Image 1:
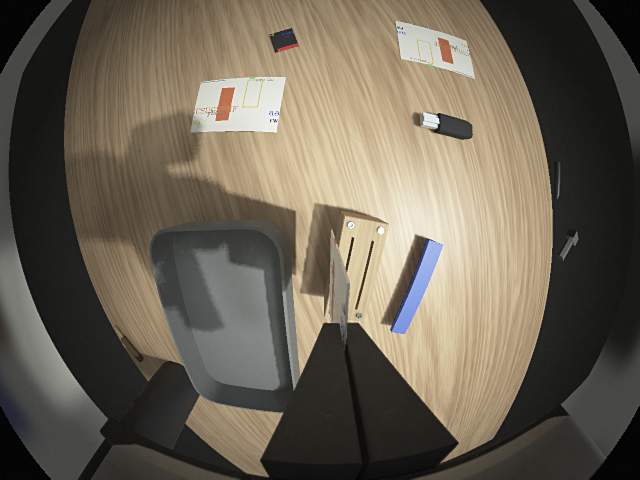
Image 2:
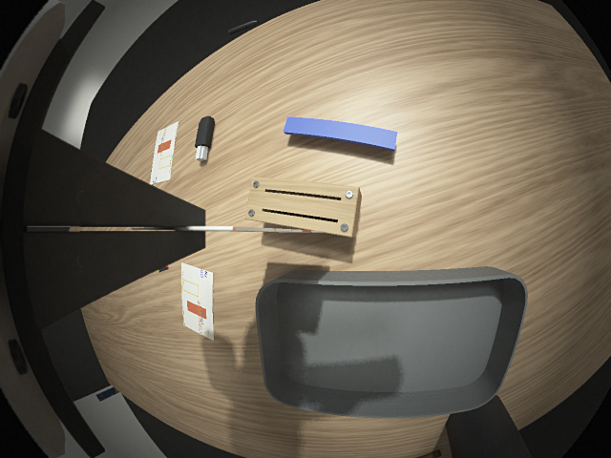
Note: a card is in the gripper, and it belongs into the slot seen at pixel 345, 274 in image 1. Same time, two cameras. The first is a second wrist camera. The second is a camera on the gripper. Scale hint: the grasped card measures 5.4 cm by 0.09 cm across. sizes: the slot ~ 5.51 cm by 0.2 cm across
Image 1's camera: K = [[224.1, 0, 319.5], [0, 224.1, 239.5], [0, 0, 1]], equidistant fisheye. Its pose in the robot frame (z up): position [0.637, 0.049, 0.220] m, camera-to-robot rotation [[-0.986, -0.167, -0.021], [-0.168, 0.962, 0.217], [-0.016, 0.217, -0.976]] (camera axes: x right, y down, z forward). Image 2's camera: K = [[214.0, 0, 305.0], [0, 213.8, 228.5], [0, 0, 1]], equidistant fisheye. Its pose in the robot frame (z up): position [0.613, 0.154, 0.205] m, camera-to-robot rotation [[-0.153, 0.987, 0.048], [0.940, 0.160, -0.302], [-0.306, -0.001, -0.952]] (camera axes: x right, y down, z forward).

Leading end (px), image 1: [330, 269]
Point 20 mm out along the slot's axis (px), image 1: [348, 285]
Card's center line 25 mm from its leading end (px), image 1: [332, 284]
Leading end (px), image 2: [282, 231]
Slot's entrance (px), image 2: [297, 215]
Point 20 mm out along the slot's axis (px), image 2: [285, 212]
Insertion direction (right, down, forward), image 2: [0.31, 0.00, 0.95]
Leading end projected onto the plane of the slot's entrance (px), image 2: [287, 231]
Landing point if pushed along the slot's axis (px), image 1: [330, 265]
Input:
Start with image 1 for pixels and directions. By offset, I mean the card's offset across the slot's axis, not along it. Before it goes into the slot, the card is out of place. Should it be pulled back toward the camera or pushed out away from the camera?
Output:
Pushed out
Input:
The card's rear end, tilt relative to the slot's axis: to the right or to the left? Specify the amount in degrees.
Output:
1° right
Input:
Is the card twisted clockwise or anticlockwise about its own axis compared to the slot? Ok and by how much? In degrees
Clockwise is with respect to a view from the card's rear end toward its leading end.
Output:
9° anticlockwise
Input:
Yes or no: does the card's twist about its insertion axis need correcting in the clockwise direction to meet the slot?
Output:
Yes
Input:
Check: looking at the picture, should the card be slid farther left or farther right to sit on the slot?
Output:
Farther right
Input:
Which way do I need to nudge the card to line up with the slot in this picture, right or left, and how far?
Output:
Right, 9.4 mm
